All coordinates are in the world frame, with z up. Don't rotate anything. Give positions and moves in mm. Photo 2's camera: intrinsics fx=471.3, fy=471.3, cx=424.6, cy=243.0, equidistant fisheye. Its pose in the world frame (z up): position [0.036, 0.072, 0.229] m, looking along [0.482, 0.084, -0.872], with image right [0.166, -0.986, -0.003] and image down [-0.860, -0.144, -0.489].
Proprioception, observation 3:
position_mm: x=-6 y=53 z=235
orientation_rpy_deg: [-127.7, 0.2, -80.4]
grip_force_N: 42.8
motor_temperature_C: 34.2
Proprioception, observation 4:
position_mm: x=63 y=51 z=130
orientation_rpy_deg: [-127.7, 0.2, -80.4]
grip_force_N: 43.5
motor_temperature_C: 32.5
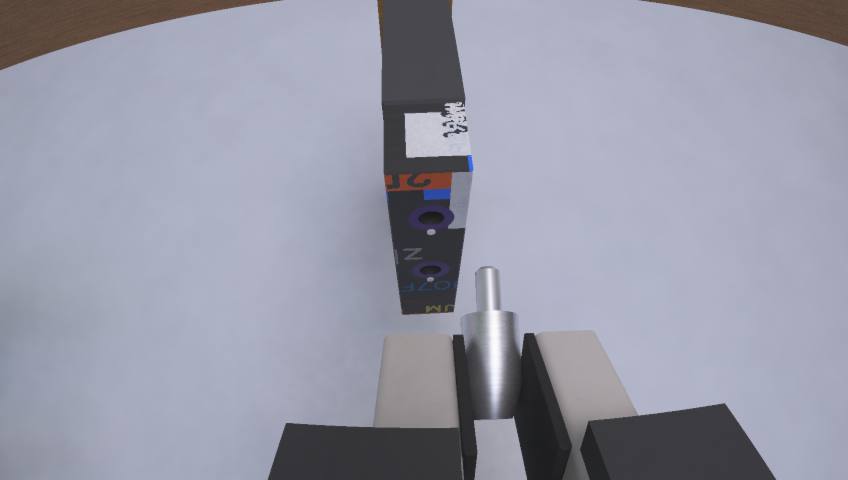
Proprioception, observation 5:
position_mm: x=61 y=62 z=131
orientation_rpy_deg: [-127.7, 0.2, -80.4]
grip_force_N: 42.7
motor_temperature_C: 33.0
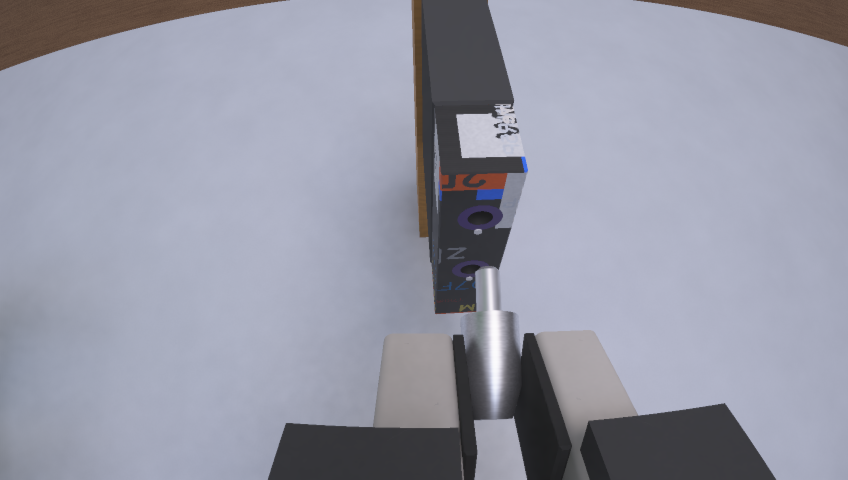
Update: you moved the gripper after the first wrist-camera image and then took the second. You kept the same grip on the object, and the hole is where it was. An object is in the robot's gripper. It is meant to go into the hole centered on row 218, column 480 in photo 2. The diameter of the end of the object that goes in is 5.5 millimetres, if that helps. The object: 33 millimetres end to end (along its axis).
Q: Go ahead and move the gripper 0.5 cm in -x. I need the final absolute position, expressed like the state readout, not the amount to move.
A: x=56 y=62 z=131
